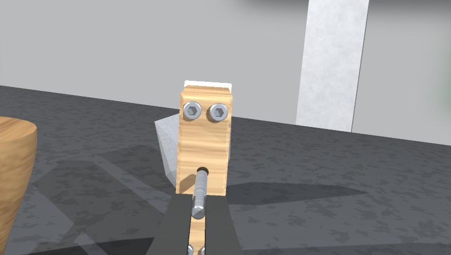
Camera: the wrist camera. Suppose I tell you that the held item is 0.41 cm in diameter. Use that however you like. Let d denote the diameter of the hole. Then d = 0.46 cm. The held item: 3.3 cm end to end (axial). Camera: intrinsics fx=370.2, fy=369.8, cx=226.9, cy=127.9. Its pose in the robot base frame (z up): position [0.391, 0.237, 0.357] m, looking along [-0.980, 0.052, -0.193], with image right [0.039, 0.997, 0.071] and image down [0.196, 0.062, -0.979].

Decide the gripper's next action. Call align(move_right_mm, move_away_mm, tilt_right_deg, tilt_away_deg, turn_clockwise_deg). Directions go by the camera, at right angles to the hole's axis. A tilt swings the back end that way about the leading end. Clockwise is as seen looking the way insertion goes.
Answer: align(0.1, 0.2, 0, 0, 0)
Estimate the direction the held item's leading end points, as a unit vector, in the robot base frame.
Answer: [-1.00, 0.00, 0.00]
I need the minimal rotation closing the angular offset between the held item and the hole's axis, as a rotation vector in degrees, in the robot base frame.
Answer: [0, 0, 0]
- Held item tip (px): (201, 175)
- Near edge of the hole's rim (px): (202, 167)
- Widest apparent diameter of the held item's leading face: 11 px
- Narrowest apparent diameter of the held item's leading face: 11 px
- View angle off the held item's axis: 18 degrees
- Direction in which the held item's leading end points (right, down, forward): [-0.04, -0.19, 0.98]
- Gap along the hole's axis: 3.6 mm
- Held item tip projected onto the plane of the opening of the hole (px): (202, 172)
